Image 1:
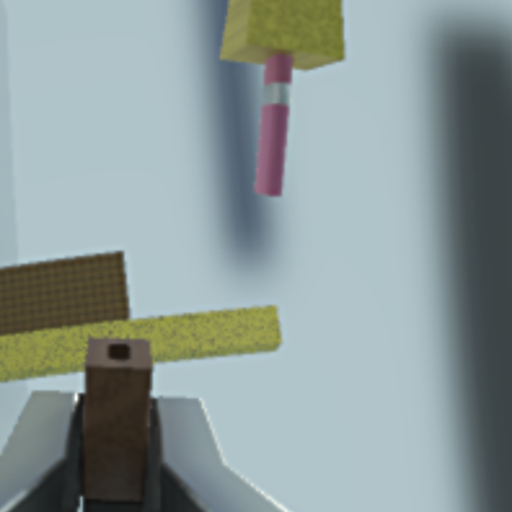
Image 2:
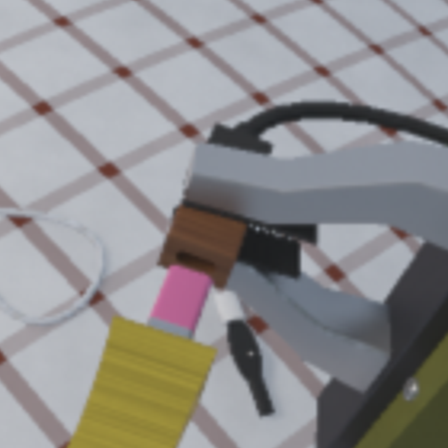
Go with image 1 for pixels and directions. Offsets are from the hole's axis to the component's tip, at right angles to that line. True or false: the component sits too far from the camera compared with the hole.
True

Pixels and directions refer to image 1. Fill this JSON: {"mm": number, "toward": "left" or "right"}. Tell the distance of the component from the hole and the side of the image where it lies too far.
{"mm": 18, "toward": "right"}

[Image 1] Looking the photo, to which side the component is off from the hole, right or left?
Right
